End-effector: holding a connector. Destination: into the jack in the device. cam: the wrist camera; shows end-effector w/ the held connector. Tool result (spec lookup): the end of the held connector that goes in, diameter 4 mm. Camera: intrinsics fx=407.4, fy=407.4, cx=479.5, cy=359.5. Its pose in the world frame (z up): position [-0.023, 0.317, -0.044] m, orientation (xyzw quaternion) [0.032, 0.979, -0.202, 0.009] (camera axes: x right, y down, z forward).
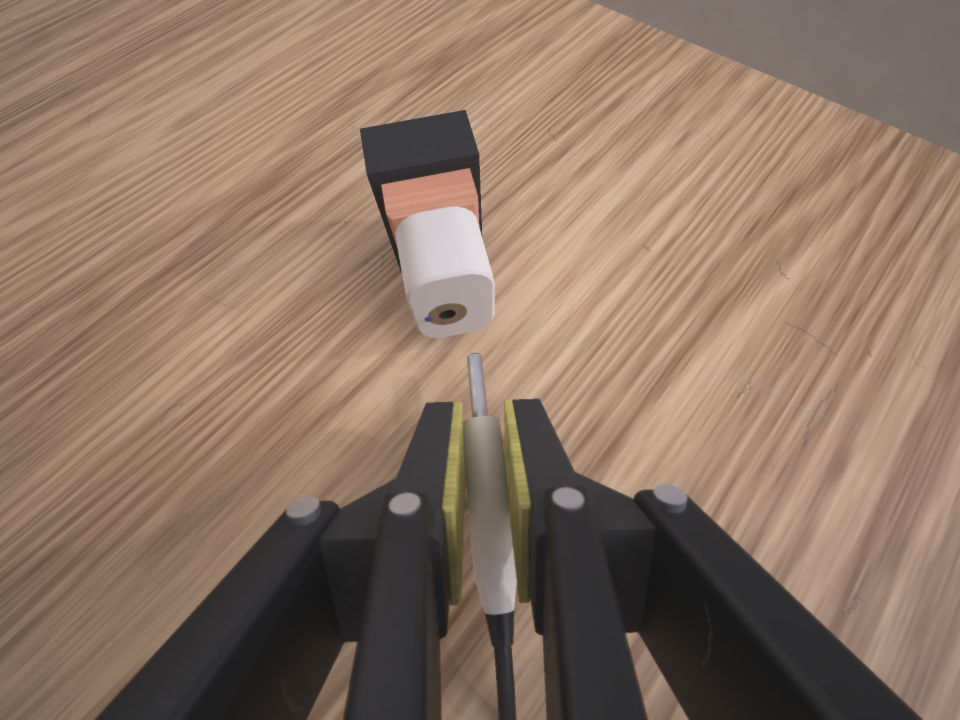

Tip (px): [474, 354]
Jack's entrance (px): [447, 314]
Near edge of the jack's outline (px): [446, 310]
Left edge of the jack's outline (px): [439, 316]
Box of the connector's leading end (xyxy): [468, 352, 479, 356]
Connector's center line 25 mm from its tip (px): [483, 449]
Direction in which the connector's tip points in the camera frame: [-0.10, -0.92, 0.37]
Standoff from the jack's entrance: 9 mm
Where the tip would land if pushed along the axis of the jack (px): [467, 325]
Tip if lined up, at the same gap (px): [454, 345]
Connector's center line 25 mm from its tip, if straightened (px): [495, 446]
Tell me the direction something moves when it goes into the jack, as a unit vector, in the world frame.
[0.16, -0.99, 0.00]
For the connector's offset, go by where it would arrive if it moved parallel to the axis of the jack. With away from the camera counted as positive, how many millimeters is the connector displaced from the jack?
8 mm
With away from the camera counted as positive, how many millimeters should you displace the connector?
-8 mm
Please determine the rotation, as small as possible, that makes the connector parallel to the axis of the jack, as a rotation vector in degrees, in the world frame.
[2, 0, 7]
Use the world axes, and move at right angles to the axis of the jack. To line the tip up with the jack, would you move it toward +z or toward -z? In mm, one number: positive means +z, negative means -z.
8
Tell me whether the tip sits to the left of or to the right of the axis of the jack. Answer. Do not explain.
Right
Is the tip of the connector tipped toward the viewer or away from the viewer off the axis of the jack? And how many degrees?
1° toward
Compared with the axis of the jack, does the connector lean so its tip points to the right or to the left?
Right
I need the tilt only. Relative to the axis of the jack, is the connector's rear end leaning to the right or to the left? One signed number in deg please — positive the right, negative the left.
-7
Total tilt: 7°
